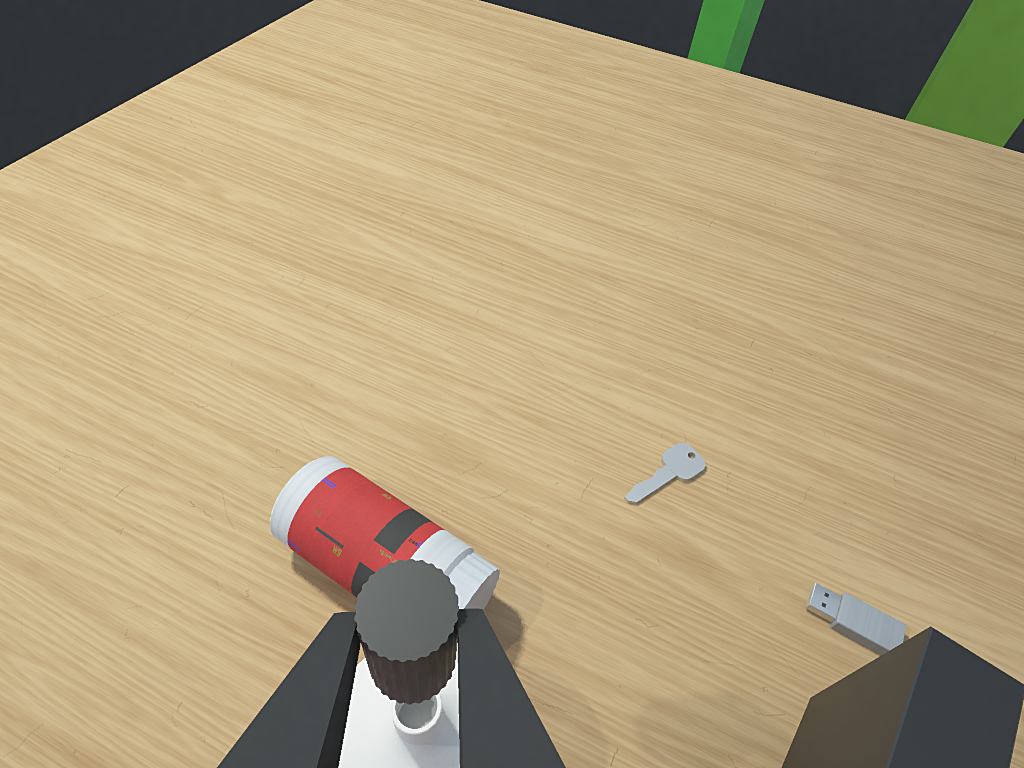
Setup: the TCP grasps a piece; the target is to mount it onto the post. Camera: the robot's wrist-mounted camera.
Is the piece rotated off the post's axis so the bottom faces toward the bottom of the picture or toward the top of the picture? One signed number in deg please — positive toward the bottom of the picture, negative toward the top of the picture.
0.0
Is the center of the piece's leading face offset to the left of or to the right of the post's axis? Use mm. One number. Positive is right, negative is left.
0.4
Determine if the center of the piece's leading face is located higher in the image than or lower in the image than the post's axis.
higher
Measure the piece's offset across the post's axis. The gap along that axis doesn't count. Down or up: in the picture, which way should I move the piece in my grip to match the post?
down
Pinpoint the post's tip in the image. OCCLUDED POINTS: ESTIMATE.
(416, 705)
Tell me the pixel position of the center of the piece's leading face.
(412, 657)
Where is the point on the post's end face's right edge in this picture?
(442, 706)
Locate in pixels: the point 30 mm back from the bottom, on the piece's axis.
(407, 610)
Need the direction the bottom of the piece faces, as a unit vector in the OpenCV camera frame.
[-0.08, 0.63, 0.77]
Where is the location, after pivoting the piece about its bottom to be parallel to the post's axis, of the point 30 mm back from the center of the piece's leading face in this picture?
(406, 610)
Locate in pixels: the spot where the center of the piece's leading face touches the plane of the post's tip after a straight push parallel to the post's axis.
(418, 696)
